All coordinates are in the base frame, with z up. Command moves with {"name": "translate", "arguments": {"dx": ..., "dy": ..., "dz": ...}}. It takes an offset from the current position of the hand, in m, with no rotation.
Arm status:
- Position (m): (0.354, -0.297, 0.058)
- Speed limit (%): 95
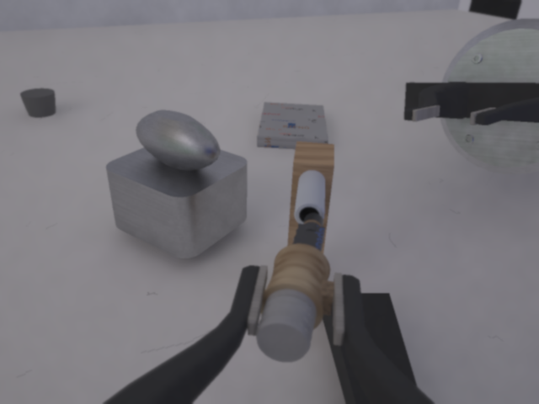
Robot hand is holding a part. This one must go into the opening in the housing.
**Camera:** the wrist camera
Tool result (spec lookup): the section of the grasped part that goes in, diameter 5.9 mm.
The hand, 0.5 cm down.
{"name": "translate", "arguments": {"dx": 0.000, "dy": 0.000, "dz": -0.005}}
